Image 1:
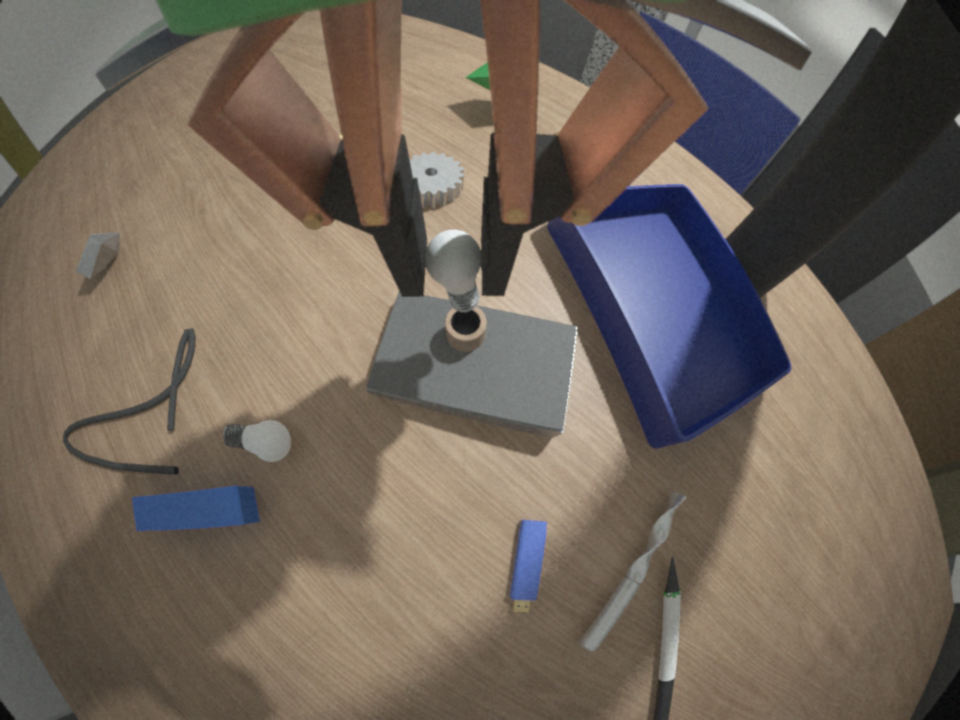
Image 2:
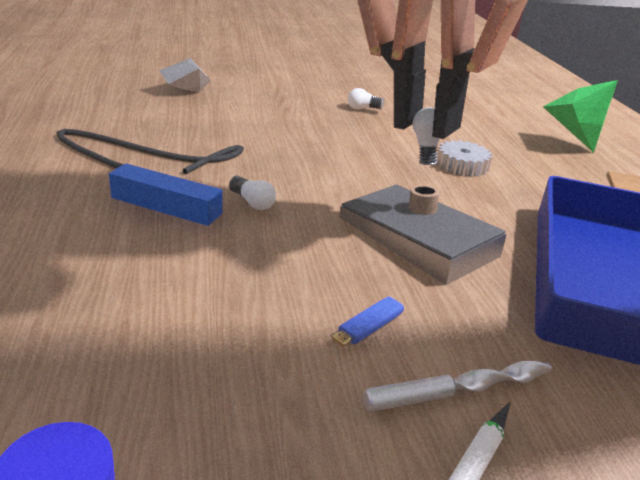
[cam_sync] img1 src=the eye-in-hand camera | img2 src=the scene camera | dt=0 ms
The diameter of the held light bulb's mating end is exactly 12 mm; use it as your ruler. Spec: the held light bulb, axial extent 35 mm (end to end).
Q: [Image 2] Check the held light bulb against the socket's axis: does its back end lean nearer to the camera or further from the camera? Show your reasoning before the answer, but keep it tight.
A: If it were straight, the held light bulb would be seen about 70° from end-on
It's seen about 79° from end-on
Its back end leans 79 - 70 = 9° further from the camera, so its leading end points nearer to the camera
Final answer: further
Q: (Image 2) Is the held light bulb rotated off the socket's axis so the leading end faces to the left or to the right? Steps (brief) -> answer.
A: Leading end at (427, 163)
30 mm back along its center line: (428, 115)
If it were straight, that would be at (433, 117)
The difference has a component of 4.6 px to the left
At about 1.65 px/mm, that's 4.6 / 1.65 = 2.8 mm
Its back end leans asin(2.8 / 30) = 5° that way, so its leading end points to the right
Final answer: right
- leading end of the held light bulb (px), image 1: (465, 300)
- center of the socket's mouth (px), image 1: (465, 321)
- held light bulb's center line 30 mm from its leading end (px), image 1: (450, 248)
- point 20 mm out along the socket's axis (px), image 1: (465, 298)
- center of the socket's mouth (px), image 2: (424, 190)
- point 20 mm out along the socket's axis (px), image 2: (428, 161)
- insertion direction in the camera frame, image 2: [-0.03, 0.88, 0.47]
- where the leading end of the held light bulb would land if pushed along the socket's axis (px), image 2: (424, 190)
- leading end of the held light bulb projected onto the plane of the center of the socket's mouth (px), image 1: (465, 321)
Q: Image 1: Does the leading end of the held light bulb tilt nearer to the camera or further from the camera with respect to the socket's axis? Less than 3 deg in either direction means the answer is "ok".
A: nearer
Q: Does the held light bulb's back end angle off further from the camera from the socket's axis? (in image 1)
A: yes
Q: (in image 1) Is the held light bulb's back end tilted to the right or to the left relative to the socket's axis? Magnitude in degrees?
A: left, 9 deg
